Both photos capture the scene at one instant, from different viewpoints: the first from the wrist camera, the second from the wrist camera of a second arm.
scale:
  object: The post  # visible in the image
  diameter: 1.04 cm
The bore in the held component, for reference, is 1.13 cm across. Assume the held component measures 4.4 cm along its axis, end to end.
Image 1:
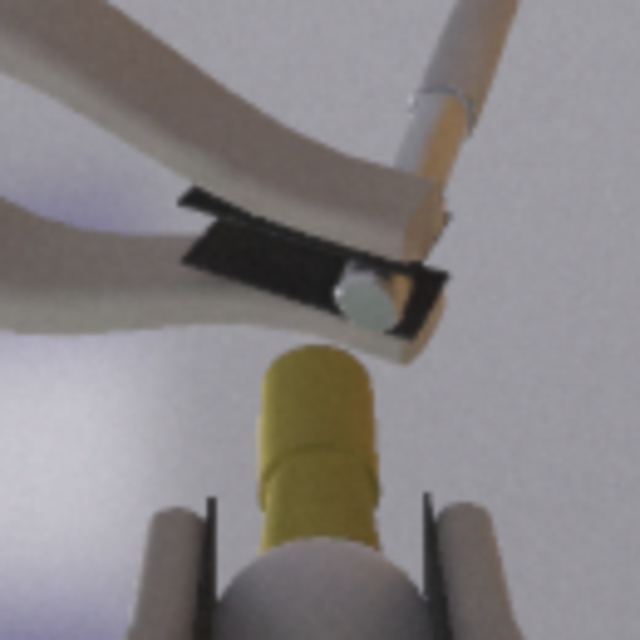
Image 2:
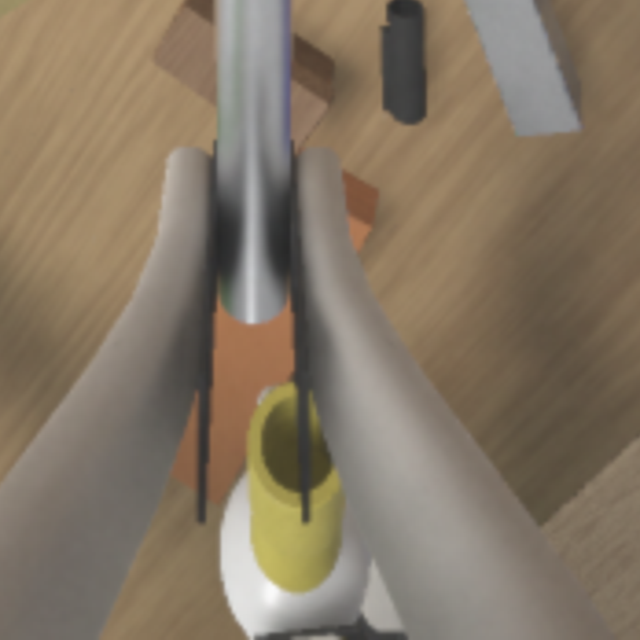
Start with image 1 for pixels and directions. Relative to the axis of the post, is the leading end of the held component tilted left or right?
left
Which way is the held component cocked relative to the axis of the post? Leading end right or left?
left
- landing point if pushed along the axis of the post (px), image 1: (366, 268)
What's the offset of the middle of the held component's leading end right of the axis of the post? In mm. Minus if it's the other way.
-2.3
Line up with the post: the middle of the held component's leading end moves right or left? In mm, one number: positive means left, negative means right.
-2.3
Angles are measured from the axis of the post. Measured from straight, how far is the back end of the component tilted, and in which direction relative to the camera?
6.3°, toward the camera
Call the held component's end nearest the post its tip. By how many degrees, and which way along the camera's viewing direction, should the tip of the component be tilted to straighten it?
6.3° toward the camera
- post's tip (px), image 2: (253, 294)
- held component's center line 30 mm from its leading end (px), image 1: (321, 594)
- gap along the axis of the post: 24.7 mm
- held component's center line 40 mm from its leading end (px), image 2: (295, 556)
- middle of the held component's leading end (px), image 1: (316, 389)
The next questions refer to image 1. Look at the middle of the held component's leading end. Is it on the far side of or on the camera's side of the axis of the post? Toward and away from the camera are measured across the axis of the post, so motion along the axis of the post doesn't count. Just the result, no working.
camera's side
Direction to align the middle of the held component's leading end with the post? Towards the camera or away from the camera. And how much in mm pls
away, 6.2 mm
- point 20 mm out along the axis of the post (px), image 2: (253, 413)
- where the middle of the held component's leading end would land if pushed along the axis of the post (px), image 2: (299, 296)
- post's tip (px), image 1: (367, 306)
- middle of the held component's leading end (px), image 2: (298, 442)
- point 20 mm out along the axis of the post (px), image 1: (329, 404)
